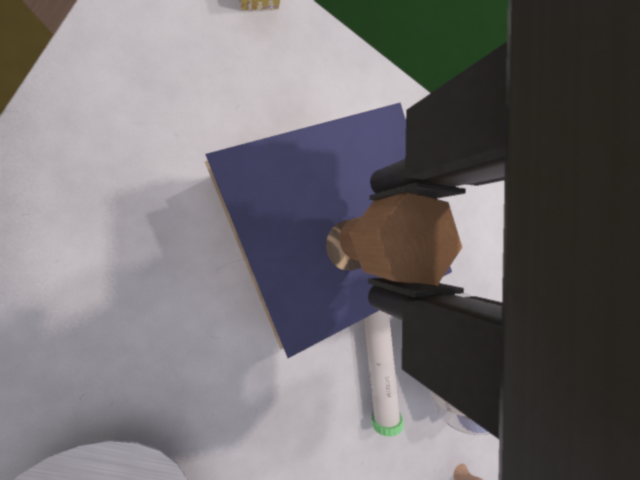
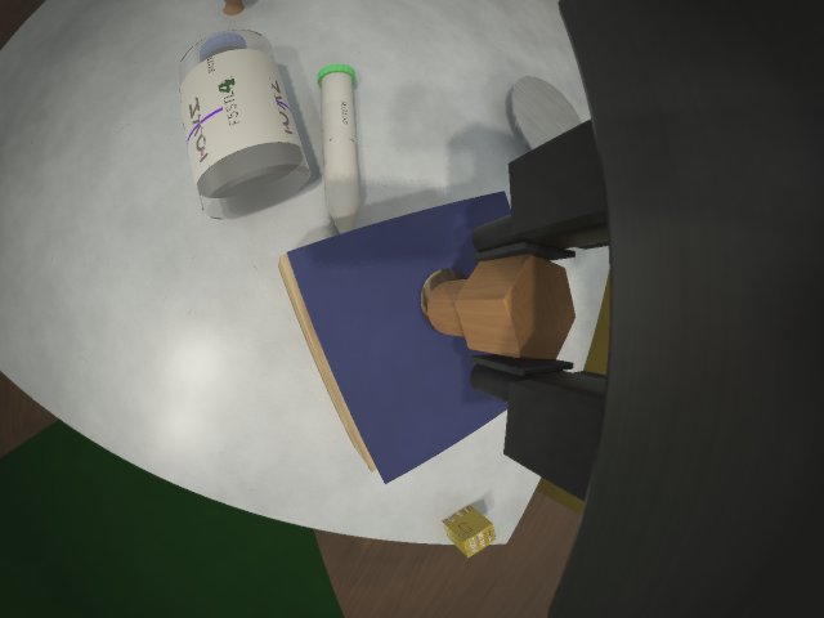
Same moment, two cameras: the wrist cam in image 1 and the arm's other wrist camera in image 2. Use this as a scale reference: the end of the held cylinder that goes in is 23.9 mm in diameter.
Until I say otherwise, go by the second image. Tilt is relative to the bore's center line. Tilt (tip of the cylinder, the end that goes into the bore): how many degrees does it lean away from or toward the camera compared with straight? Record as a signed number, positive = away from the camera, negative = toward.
-2.1°

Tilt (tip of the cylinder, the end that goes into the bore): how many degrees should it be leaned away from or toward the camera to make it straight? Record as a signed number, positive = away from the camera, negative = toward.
2.1°

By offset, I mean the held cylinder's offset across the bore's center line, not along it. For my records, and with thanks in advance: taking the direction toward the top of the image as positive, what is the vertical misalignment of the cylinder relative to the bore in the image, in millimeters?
-3.6 mm

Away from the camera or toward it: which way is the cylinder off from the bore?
toward

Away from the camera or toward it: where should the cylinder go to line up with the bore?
Away from it
